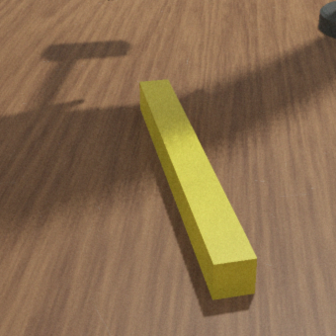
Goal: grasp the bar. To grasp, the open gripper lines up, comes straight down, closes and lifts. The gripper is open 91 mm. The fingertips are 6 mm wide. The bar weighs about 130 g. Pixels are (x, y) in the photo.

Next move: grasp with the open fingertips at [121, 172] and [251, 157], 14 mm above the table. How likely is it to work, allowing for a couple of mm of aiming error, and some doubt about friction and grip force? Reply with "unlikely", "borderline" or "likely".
likely
